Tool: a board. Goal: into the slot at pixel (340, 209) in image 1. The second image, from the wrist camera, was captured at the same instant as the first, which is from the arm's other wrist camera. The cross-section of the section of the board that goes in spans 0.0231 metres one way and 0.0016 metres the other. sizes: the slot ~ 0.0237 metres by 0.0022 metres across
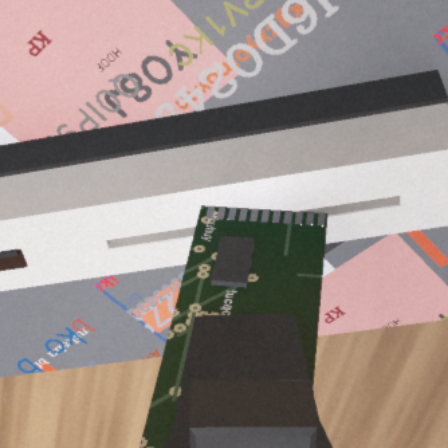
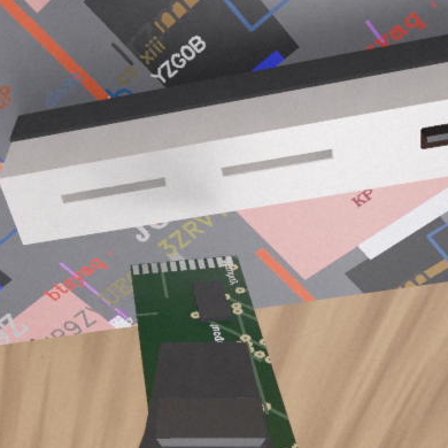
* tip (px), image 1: (263, 212)
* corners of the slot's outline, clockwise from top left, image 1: (280, 214), (399, 196), (400, 205), (281, 223)
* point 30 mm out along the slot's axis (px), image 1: (355, 309)
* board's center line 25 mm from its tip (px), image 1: (248, 304)
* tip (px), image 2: (183, 262)
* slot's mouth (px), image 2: (113, 191)
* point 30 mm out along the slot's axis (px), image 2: (101, 272)
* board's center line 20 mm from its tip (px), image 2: (196, 320)
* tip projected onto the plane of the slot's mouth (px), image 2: (184, 226)
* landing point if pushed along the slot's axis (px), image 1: (261, 170)
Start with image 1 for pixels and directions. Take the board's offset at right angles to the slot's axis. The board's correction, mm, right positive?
14 mm
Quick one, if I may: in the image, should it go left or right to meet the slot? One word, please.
right
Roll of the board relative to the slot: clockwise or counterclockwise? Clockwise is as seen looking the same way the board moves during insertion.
clockwise
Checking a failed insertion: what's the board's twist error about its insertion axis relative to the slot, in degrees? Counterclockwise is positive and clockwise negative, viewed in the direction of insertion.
-10°
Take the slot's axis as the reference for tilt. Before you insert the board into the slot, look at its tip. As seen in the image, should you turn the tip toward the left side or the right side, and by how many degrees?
The left side, 8 degrees
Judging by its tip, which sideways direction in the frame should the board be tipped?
Left
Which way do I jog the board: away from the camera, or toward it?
away
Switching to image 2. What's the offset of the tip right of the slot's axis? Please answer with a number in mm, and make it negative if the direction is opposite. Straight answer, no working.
+17
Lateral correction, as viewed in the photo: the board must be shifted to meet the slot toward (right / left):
Left
